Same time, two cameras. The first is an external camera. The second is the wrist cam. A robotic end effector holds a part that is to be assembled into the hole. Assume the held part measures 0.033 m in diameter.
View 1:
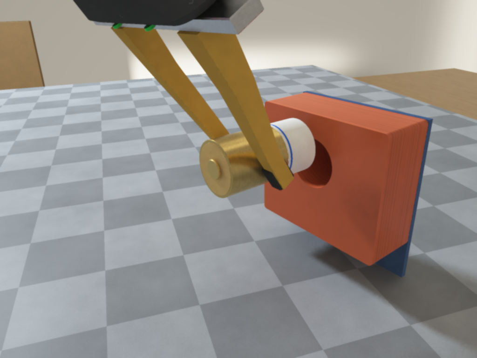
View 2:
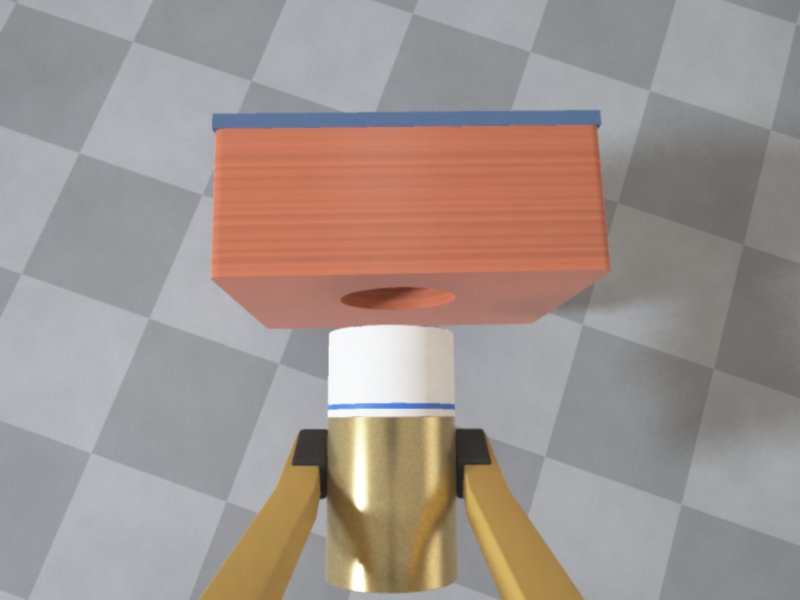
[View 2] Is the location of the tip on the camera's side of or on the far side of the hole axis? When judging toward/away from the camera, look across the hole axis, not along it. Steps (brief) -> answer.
View 2: tip at [391, 333], hole at [397, 299]
View 1: tip at [296, 144], hole at [311, 163]
Let g be the gap along the axis, d the offset away from view 2's camera, and s the offset to the right in view 2
s ≈ -2.0 mm
In view 2 it looks 9.1 mm out along the axis: 0.98 g + 0.19 d = 9.1
In view 1 it looks -14.3 mm across the axis (down is positive): 0.87 d + 0.5 s = -14.3
Solving: g = 12.2 mm, d = -15.3 mm
Answer: camera's side
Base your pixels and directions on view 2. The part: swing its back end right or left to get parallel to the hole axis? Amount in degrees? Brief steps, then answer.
Tip at [391, 333]
50 mm back along its center line: [391, 530]
If it were straight, that would be at [396, 530]
The difference has a component of 4.4 px left
At about 3.97 px/mm, that's 4.4 / 3.97 = 1.1 mm
Its back end leans asin(1.1 / 50) = 1° that way, so its tip points right
Answer: right, 1 degree
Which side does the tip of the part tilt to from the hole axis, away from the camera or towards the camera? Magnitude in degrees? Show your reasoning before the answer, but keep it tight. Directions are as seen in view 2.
If it were straight, the part would be seen about 82° from end-on
It's seen about 82° from end-on
Its back end leans 82 - 82 = 0°
Answer: 0 degrees
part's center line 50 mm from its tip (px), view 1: [231, 164]
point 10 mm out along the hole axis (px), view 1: [301, 167]
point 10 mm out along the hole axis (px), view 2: [398, 333]
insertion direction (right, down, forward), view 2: [-0.03, -0.98, 0.20]
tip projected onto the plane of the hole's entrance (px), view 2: [390, 288]
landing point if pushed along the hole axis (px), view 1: [310, 139]
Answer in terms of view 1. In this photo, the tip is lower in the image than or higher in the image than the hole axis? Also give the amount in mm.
higher, 14.5 mm
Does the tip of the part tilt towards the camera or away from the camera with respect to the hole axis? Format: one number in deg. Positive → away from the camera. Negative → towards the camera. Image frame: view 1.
-1
